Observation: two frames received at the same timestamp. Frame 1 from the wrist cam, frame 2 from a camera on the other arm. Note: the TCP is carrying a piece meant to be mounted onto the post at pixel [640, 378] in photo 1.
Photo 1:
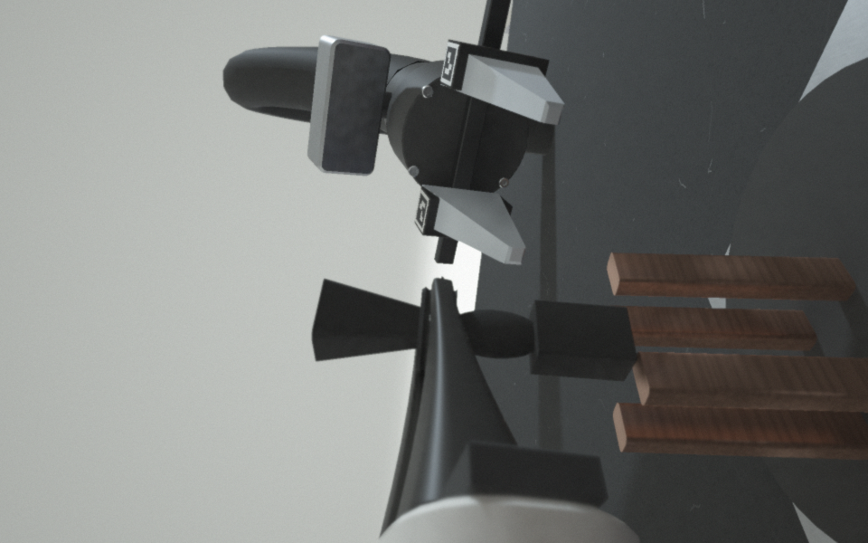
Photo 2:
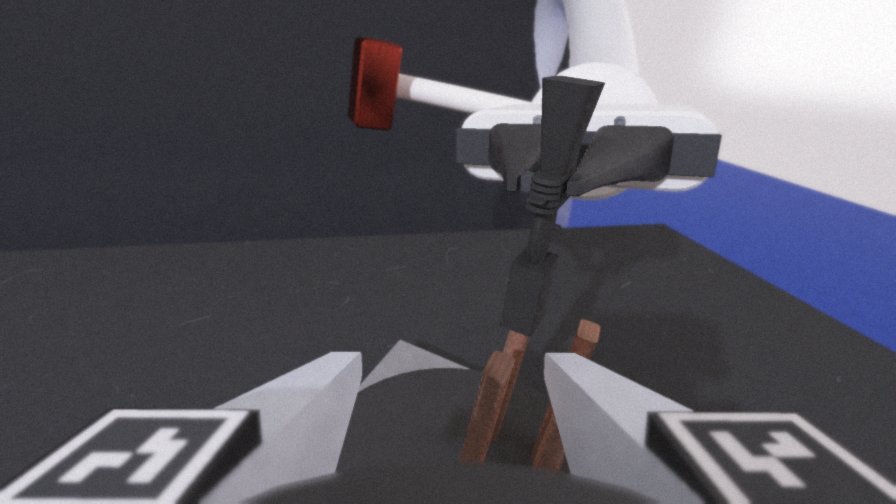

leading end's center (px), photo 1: (625, 344)
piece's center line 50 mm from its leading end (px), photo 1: (437, 329)
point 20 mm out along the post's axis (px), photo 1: (560, 375)
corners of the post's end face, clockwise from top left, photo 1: (638, 348), (650, 391), (642, 408), (631, 366)
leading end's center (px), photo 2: (522, 320)
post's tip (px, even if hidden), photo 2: (527, 308)
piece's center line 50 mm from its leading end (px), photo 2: (551, 186)
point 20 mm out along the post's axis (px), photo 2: (541, 262)
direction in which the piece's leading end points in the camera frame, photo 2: [-0.11, 0.89, 0.44]
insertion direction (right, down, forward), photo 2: [-0.17, 0.88, 0.45]
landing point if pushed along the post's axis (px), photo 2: (521, 323)
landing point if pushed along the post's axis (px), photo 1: (630, 344)

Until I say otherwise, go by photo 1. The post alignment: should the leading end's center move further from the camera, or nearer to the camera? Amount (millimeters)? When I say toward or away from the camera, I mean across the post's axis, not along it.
nearer, 7.1 mm

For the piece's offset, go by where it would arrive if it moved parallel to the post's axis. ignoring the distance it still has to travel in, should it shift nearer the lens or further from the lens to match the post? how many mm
nearer the lens, 7.1 mm

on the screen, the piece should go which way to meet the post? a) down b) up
a

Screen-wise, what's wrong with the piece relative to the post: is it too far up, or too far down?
It's too far up on the screen.

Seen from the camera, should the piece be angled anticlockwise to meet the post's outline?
Yes

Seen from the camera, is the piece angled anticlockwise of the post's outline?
No

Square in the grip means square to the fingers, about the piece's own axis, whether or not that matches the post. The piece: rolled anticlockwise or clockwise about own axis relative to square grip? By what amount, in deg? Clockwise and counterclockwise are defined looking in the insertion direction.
clockwise, 6°

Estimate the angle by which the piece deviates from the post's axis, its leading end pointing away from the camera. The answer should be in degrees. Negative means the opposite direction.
2

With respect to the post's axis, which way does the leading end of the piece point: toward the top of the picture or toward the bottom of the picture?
down

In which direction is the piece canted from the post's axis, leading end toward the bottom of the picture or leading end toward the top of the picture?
down
